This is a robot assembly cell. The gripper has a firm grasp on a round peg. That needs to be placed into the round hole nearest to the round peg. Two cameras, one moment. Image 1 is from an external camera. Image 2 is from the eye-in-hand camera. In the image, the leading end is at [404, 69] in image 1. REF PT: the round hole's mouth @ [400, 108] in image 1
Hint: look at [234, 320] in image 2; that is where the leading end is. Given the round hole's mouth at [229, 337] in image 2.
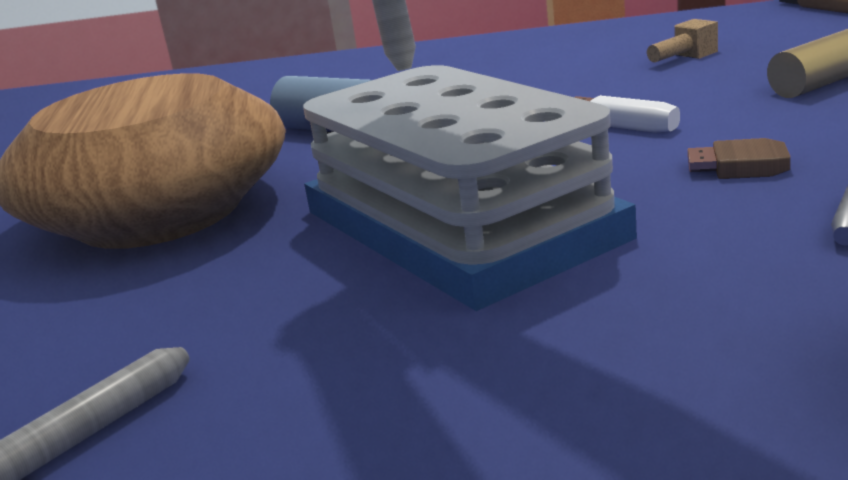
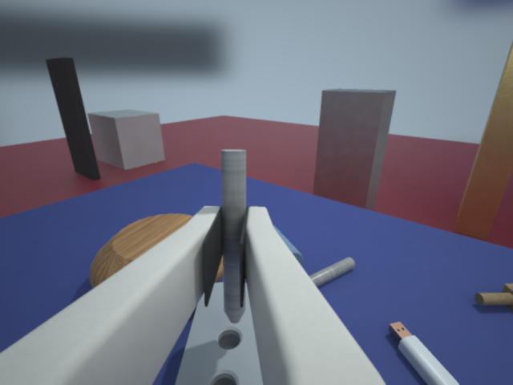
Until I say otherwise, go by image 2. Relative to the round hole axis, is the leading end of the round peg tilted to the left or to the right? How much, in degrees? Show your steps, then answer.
Leading end at [234, 320]
50 mm back along its center line: [234, 218]
If it were straight, that would be at [231, 227]
The difference has a component of 3.6 px to the right
At about 2.42 px/mm, that's 3.6 / 2.42 = 1.5 mm
Its back end leans asin(1.5 / 50) = 2° that way, so its leading end points to the left
Answer: 2 degrees left
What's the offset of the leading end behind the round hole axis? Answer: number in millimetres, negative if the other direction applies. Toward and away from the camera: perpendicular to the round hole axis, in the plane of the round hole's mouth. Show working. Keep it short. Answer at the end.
Image 2: leading end at [234, 320], round hole at [229, 337]
Image 1: leading end at [404, 69], round hole at [400, 108]
Let g be the gap along the axis, d the offset away from image 2's camera, and s the offset to the right in image 2
s ≈ 3.1 mm
In image 2 it looks 7.0 mm out along the axis: 0.64 g + 0.77 d - 0.01 s = 7.0
In image 1 it looks 12.1 mm out along the axis: 0.96 g + 0.23 d + 0.17 s = 12.1
Solving: g = 12.3 mm, d = -1.1 mm
Answer: -1.1
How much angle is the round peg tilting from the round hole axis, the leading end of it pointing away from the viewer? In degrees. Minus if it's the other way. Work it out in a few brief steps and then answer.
Leading end at [234, 320]
50 mm back along its center line: [234, 218]
If it were straight, that would be at [231, 227]
The difference has a component of 10.1 px away from the viewer
At about 1.17 px/mm, that's 10.1 / 1.17 = 8.6 mm
Its back end leans asin(8.6 / 50) = 10° that way, so its leading end points toward the viewer
Answer: -10
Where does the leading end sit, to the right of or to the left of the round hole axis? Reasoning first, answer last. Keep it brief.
Leading end at [234, 320], round hole at [229, 337]
Gap along the axis ≈ 12.3 mm
Pushed straight in, it lands at [235, 338]
Its miss has a component of 6.4 px to the right
Scale that way ≈ 2.06 px/mm
Offset = 6.4 / 2.06 = 3.1 mm
Answer: Right
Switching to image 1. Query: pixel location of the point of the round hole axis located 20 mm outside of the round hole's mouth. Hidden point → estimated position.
[391, 47]
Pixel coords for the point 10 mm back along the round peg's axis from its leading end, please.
[397, 37]
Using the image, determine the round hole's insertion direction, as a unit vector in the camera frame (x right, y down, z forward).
[0.13, 0.90, 0.42]
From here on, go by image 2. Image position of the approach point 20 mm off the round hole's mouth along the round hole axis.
[227, 306]
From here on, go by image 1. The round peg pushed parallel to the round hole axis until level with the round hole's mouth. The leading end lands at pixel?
[409, 106]
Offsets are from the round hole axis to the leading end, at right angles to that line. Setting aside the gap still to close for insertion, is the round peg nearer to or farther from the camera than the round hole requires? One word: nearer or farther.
farther
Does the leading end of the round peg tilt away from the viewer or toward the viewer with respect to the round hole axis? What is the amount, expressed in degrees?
9 degrees toward
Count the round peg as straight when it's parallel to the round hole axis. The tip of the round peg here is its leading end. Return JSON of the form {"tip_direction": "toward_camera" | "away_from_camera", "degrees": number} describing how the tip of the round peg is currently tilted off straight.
{"tip_direction": "toward_camera", "degrees": 9}
